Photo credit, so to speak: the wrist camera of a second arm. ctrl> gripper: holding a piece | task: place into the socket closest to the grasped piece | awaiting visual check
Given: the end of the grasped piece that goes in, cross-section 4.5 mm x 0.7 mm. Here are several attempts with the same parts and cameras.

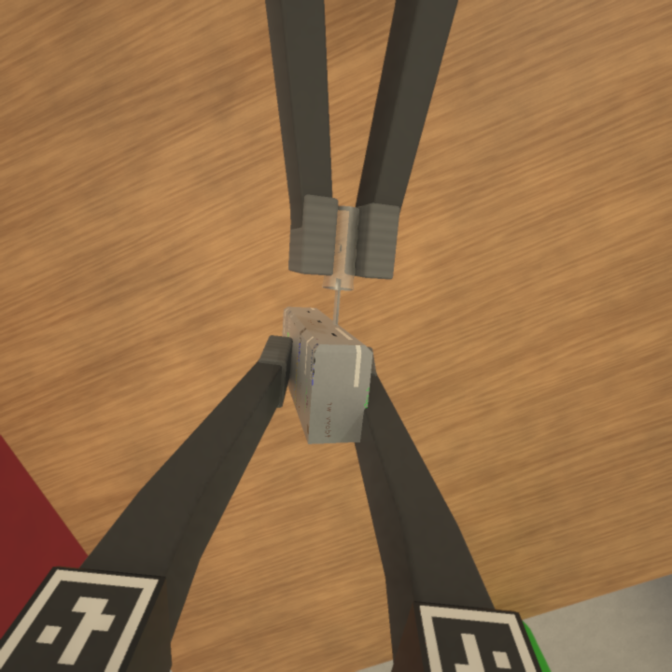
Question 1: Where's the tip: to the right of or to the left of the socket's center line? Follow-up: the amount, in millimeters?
0 mm
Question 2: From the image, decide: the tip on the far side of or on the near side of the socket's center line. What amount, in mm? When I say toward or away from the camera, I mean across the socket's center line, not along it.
0 mm

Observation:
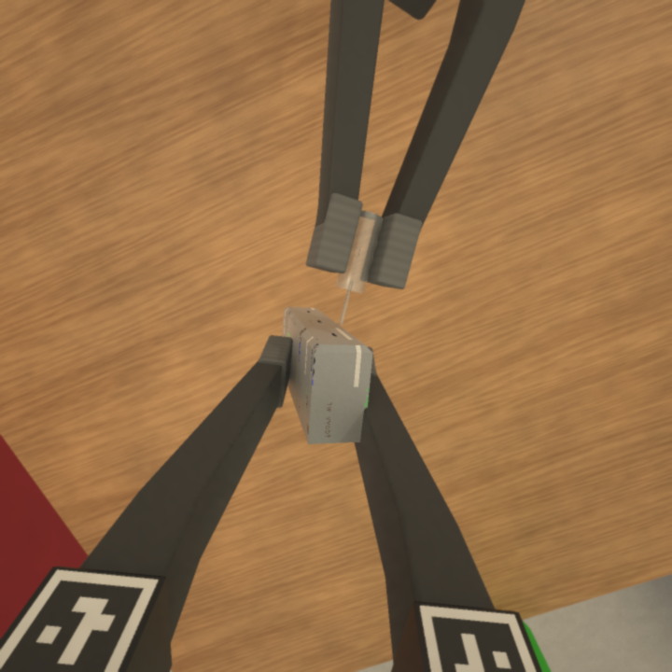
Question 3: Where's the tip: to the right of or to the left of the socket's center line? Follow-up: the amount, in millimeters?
2 mm right
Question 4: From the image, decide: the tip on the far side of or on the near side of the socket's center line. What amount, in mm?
2 mm to the far side

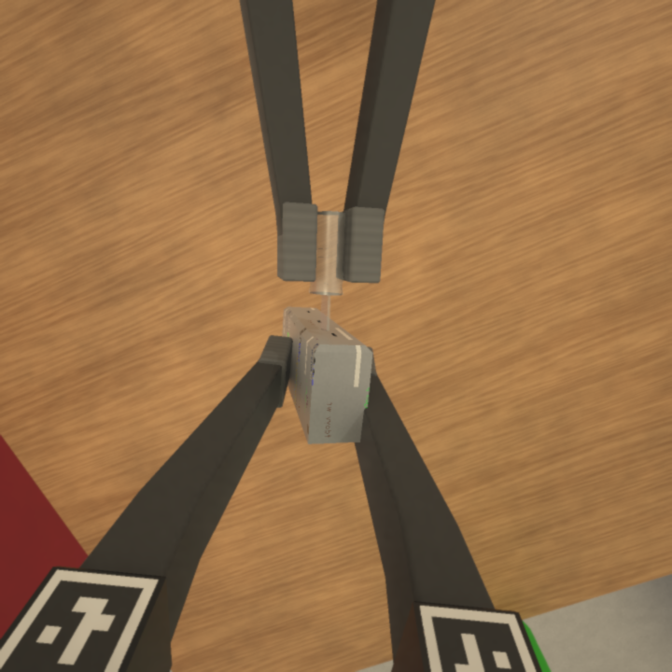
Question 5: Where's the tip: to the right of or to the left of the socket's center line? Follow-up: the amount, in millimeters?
3 mm left
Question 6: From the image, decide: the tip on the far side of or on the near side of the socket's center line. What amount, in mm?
1 mm to the near side

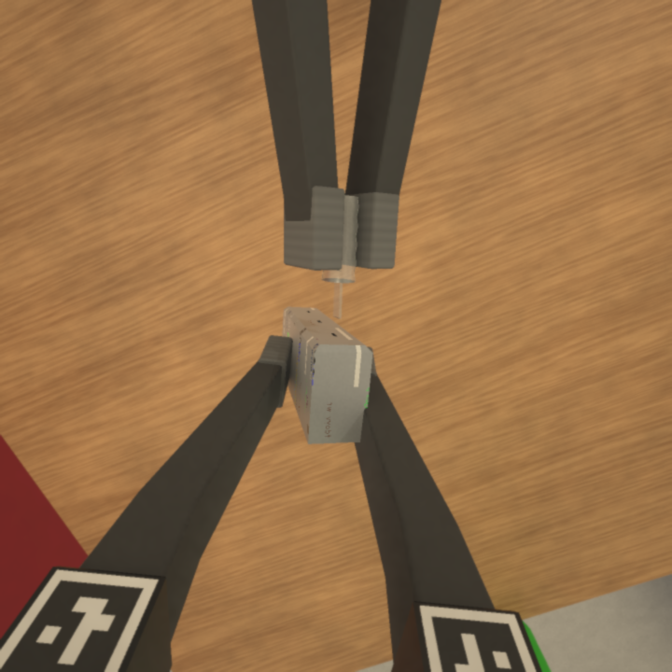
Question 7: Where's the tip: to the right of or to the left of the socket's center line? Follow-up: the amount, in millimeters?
0 mm
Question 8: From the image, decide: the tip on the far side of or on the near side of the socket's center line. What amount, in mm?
2 mm to the near side

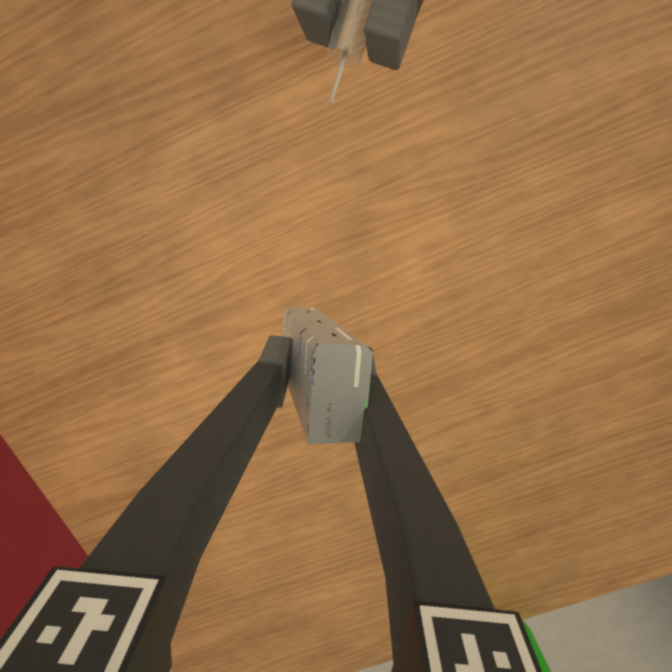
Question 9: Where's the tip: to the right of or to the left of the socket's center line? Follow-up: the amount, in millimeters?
6 mm left
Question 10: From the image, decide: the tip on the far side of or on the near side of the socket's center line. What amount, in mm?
2 mm to the near side

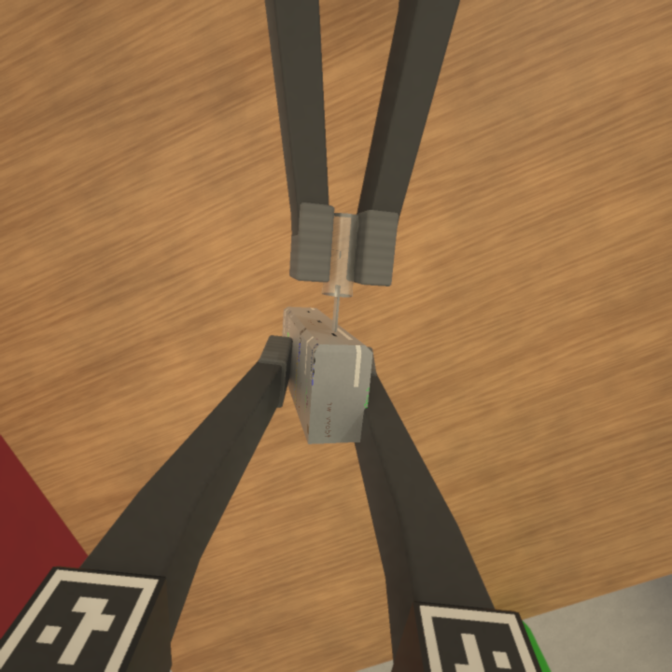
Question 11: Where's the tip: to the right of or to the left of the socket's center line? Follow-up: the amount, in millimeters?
0 mm
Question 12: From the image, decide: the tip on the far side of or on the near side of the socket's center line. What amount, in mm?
0 mm

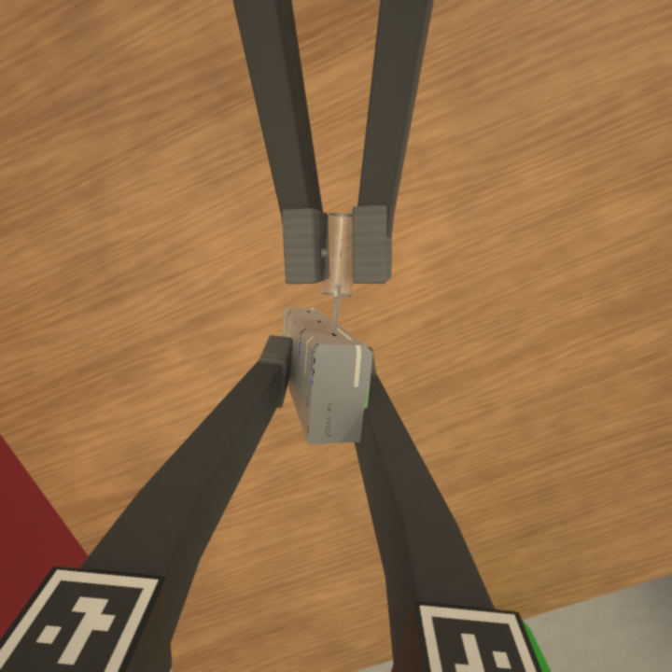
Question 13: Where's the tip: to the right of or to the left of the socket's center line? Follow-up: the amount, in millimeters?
0 mm
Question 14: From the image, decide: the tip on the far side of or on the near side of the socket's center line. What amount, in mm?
0 mm

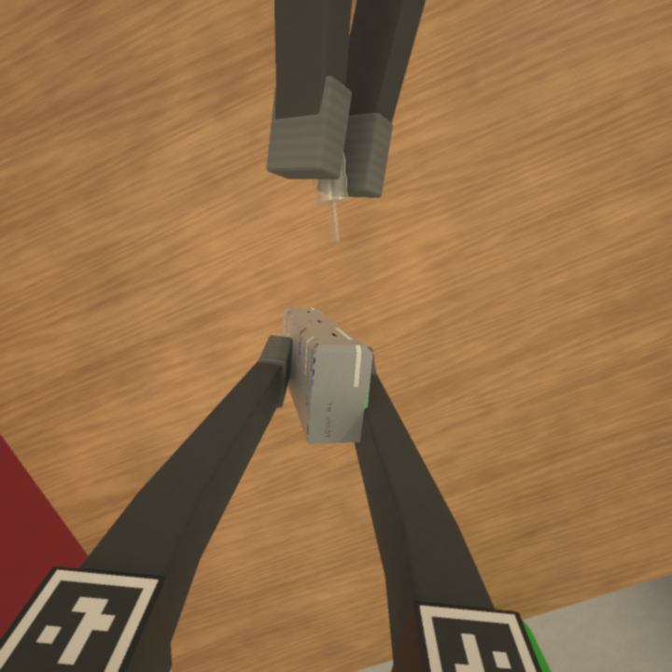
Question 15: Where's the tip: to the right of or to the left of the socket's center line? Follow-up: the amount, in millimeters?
2 mm left
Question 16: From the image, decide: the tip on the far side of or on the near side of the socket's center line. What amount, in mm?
2 mm to the near side
